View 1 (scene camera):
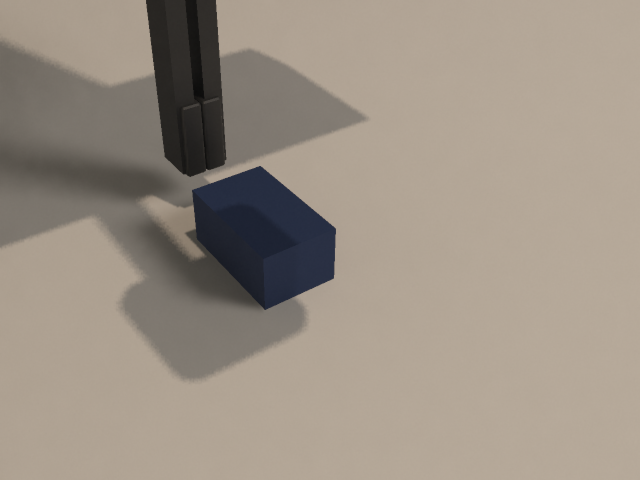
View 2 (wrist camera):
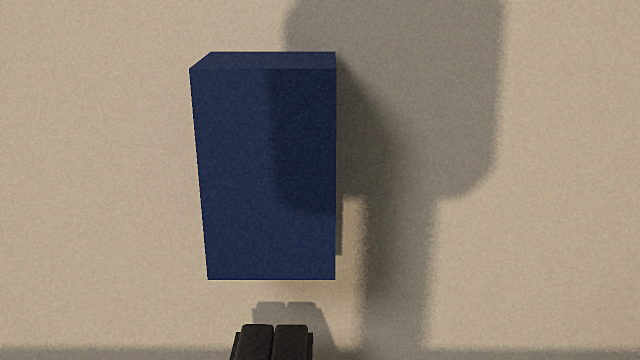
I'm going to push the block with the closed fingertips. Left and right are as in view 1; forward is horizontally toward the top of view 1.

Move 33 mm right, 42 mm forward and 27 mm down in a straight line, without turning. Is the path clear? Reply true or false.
false
